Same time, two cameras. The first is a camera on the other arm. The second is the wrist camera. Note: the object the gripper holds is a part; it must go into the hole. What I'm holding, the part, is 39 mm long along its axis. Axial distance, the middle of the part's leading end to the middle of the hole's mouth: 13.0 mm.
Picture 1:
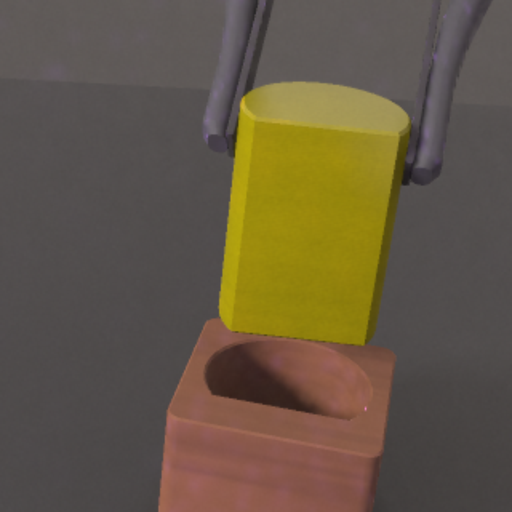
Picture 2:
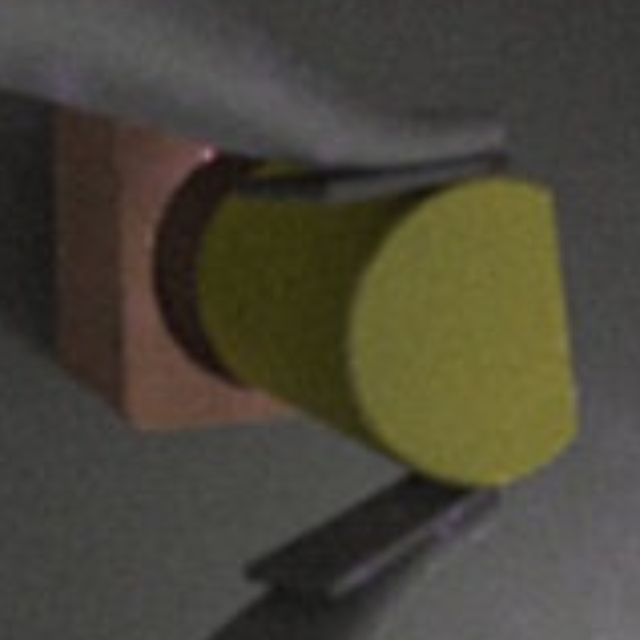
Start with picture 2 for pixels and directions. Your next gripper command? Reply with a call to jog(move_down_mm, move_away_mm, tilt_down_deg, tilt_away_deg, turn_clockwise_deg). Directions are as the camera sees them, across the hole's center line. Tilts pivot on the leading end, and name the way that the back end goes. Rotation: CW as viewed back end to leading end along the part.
jog(0.0, 0.0, 0, 0, 8)

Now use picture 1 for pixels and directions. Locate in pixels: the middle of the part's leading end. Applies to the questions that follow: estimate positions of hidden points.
(297, 318)

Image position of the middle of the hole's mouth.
(288, 380)

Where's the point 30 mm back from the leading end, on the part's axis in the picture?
(319, 161)

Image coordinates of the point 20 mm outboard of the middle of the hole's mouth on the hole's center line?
(301, 283)

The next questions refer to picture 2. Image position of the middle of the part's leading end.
(315, 277)

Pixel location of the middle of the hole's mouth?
(272, 263)

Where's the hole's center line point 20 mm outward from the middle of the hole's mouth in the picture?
(341, 286)

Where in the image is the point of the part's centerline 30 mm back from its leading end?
(442, 318)

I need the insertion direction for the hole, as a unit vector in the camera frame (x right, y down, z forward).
[-0.48, 0.00, 0.88]

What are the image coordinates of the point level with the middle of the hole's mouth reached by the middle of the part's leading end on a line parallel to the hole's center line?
(272, 263)

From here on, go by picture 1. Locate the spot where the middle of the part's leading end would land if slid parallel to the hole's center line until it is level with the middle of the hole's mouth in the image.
(288, 380)
